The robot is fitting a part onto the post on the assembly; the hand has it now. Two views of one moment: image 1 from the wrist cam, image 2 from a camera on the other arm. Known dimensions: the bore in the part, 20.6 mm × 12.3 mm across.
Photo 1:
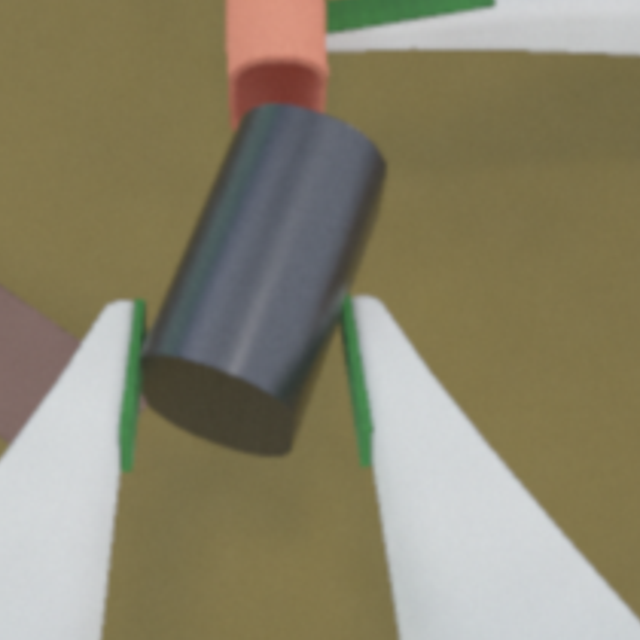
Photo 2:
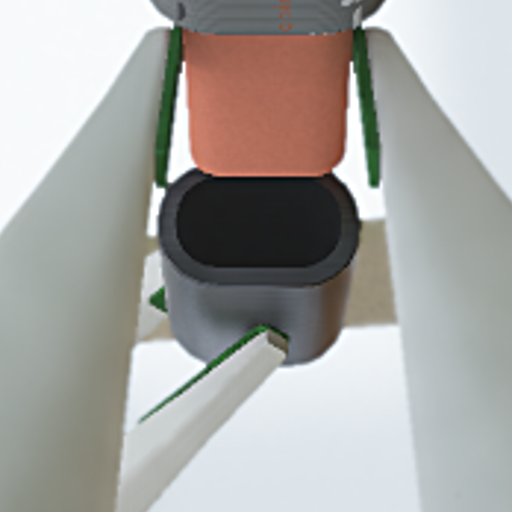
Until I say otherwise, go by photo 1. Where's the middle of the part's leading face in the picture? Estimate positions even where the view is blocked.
(311, 168)

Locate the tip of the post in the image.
(277, 102)

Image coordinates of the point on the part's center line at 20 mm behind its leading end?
(249, 323)

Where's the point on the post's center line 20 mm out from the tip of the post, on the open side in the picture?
(282, 260)

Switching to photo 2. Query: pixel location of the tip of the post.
(267, 145)

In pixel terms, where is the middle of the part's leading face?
(258, 221)

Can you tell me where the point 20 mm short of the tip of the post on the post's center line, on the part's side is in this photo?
(267, 260)

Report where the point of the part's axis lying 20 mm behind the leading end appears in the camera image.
(257, 281)

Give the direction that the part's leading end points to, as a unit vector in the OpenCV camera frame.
[0.01, -0.53, -0.85]

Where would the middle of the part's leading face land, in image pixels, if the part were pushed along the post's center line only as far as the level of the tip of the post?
(258, 165)

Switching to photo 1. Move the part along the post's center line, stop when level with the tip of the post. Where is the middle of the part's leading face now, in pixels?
(308, 96)

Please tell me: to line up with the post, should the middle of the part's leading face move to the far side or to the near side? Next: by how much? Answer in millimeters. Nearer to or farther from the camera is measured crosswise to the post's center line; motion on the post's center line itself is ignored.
1 mm to the far side

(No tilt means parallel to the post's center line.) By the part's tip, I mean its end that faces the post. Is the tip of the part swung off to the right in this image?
Yes.

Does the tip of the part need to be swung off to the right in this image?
No.

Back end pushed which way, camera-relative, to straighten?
Away from the camera.

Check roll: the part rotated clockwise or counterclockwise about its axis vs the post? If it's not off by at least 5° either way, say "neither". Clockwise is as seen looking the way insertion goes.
neither

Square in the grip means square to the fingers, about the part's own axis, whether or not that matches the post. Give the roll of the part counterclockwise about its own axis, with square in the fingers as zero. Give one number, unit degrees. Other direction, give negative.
0

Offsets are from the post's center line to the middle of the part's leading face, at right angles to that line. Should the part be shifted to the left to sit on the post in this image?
Yes

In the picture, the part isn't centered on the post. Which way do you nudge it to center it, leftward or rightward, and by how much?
Leftward, 4 mm
